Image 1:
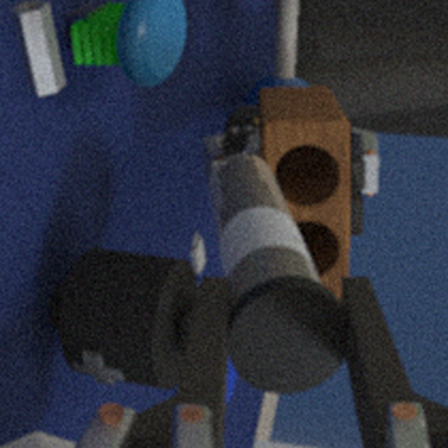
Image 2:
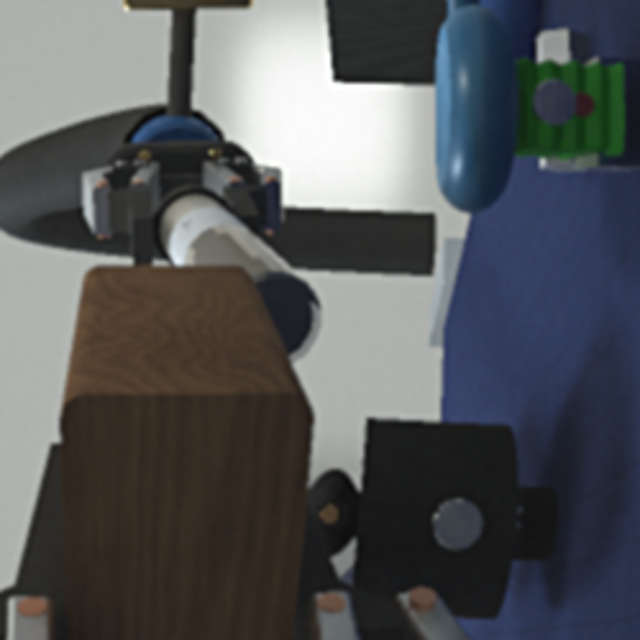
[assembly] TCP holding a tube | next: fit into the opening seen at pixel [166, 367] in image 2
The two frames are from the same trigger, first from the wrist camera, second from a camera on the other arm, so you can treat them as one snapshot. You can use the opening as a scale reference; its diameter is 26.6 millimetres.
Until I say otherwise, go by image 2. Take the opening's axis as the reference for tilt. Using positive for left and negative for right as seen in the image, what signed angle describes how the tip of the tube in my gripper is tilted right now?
-5.9°
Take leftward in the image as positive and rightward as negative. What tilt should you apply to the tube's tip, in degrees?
5.9°
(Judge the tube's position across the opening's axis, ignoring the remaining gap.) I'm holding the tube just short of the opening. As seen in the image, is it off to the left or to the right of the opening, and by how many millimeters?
To the right, 26 mm
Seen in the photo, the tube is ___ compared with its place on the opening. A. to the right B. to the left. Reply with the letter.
A
